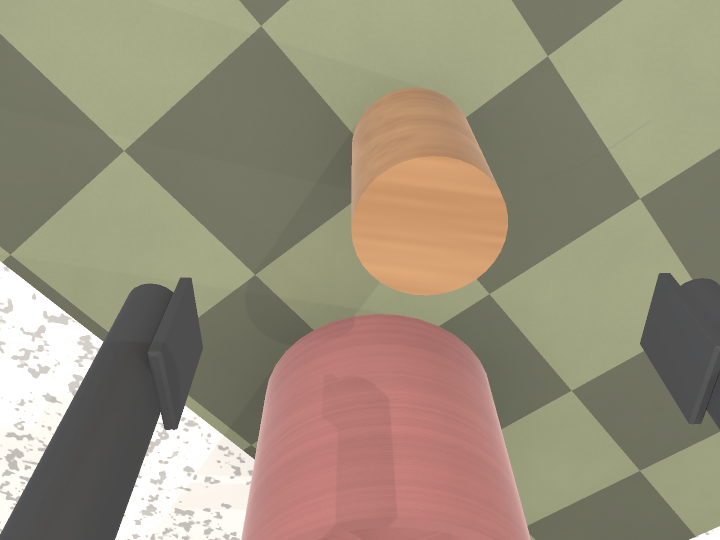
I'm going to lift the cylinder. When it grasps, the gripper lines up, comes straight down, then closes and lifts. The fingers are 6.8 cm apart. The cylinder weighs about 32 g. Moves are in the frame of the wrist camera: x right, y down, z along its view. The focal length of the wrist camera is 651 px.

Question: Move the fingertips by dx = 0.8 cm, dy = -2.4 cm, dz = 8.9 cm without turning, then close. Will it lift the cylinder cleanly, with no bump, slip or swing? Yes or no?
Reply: Yes
